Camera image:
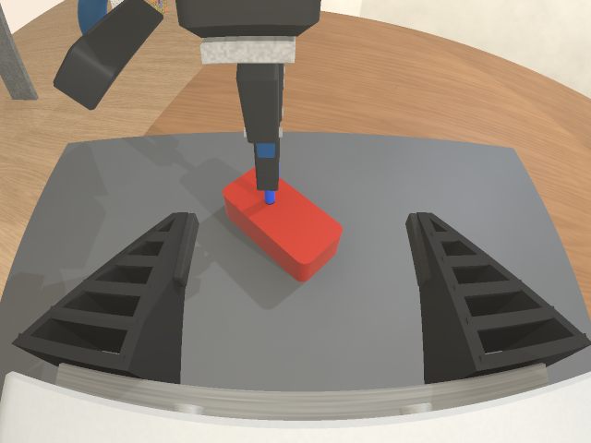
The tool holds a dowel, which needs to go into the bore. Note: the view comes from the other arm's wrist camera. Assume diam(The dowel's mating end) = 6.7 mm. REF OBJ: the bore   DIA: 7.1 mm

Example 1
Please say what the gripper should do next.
It's lined up and straight, so slide it straight in.
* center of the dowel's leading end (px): (269, 199)
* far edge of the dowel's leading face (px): (269, 195)
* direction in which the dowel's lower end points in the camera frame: [-0.06, 0.57, 0.82]
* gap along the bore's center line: 1.0 mm
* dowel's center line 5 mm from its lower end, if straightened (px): (269, 194)
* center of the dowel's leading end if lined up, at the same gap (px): (269, 199)
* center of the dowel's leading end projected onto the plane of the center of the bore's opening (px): (269, 200)
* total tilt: 0 deg
